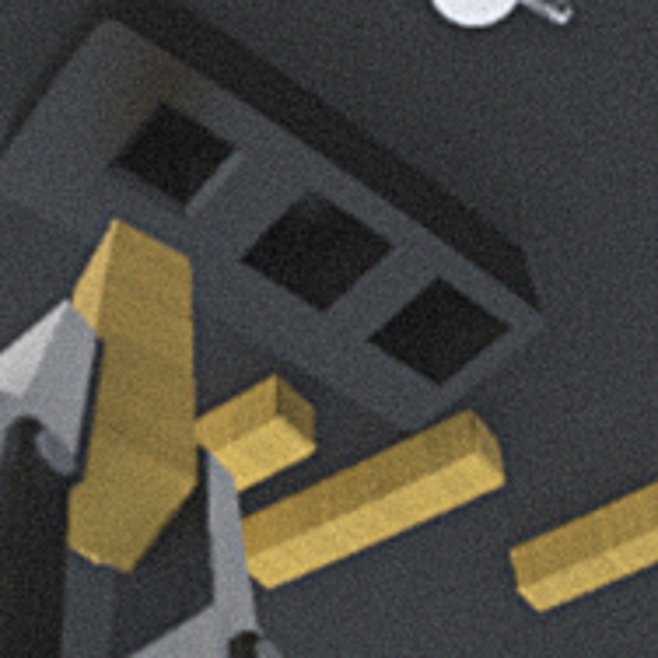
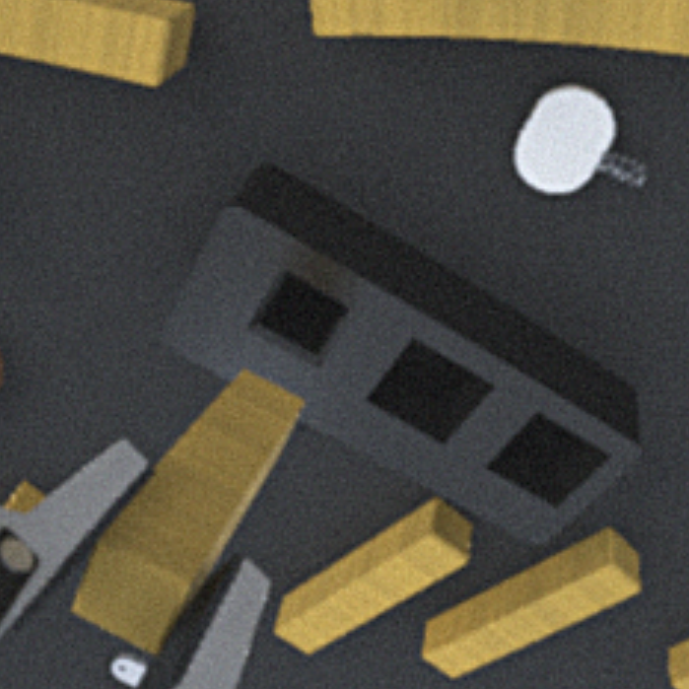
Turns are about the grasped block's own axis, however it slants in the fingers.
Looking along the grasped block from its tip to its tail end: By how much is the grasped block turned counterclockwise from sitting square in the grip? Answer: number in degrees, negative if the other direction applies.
-20
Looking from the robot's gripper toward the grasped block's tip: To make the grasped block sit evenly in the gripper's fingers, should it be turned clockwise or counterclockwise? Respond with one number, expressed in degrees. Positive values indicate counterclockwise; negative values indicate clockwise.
-20
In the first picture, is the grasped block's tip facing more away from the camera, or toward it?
Away
